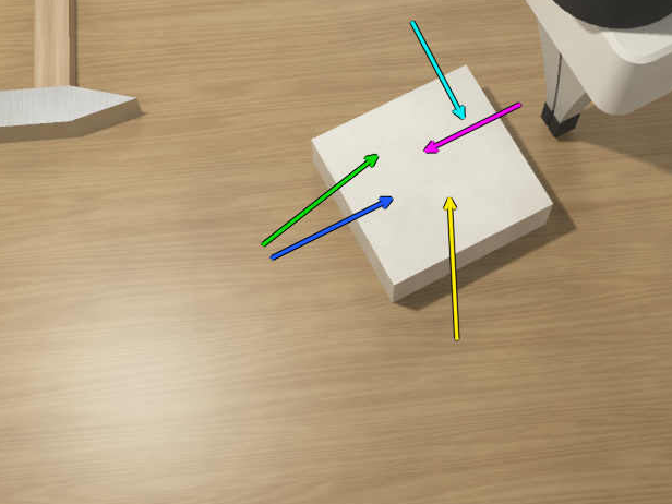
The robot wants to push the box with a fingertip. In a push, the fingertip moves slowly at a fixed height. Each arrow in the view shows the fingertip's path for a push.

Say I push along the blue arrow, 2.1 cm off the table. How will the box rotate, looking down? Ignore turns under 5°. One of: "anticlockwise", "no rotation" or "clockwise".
no rotation
